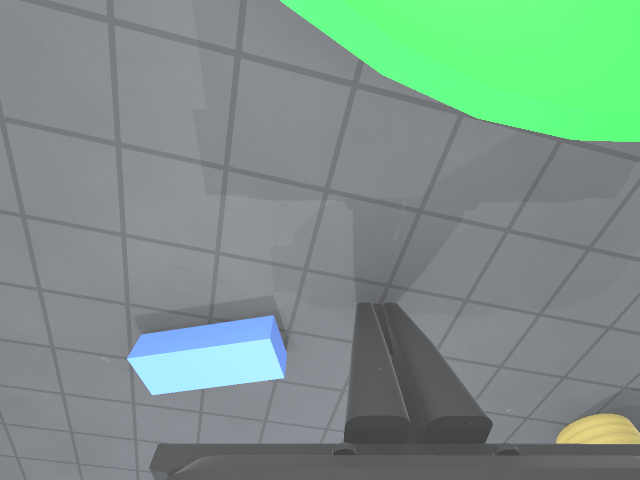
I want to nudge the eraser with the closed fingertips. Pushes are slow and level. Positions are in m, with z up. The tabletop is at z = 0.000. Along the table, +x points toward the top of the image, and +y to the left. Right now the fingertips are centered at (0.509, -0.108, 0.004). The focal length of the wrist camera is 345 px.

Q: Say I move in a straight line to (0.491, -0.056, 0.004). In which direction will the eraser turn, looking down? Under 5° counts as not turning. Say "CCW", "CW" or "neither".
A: neither
